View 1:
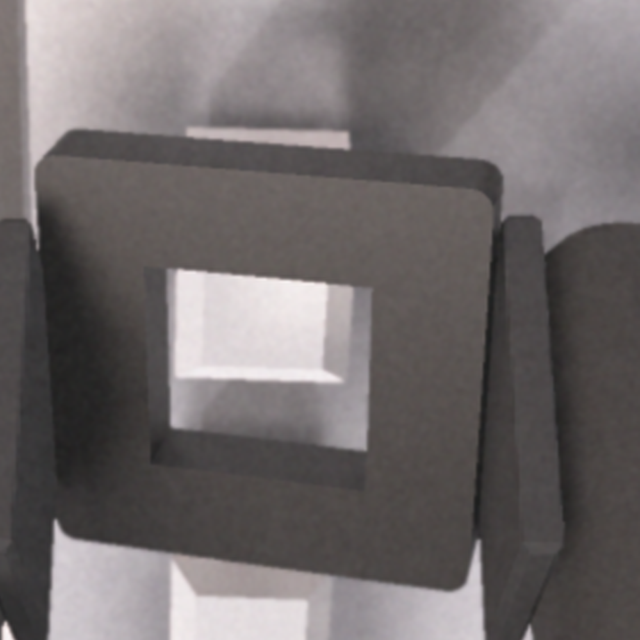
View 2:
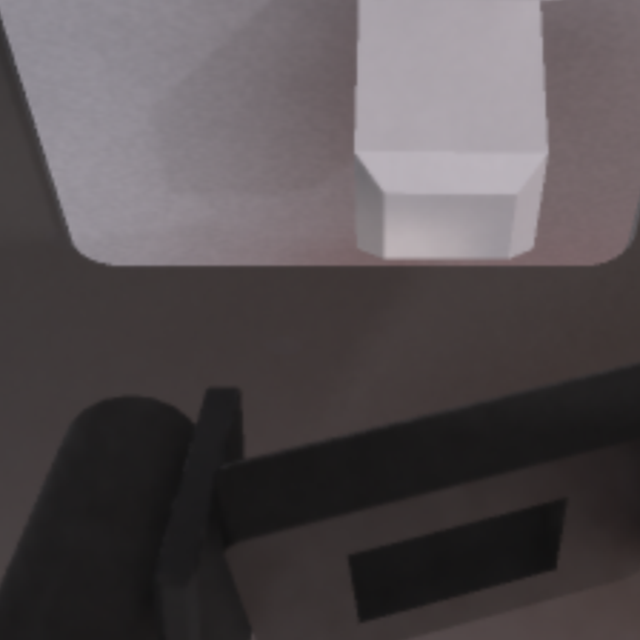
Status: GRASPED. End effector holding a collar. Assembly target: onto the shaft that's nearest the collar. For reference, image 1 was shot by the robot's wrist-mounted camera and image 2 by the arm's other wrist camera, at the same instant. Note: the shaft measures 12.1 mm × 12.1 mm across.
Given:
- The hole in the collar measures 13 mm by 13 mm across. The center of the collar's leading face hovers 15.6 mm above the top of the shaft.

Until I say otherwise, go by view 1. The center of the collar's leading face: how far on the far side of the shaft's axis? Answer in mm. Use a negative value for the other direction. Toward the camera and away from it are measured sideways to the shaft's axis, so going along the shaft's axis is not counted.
-5.8
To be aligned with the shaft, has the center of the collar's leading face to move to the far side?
Yes
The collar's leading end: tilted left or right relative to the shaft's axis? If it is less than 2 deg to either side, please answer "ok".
Right
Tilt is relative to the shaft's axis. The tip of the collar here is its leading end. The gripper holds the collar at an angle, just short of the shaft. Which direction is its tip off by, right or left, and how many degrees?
Right, 13 degrees
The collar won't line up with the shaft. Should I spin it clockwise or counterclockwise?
Spin it 2° clockwise.
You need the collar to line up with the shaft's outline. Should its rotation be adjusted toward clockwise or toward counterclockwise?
It should be adjusted toward clockwise.
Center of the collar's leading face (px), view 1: (274, 344)
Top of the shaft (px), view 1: (264, 314)
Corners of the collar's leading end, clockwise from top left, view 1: (58, 125), (505, 158), (477, 552), (80, 500)
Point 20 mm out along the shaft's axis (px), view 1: (263, 466)
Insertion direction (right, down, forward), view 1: [0.06, -0.50, 0.86]
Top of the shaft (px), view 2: (448, 227)
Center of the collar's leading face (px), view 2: (441, 492)
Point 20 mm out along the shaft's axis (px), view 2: (451, 528)
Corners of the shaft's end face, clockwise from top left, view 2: (384, 193), (517, 194), (508, 258), (384, 258)
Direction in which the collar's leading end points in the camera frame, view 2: [-0.29, -0.79, 0.54]
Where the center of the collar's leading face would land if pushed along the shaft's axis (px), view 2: (440, 270)
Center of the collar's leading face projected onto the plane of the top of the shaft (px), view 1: (273, 236)
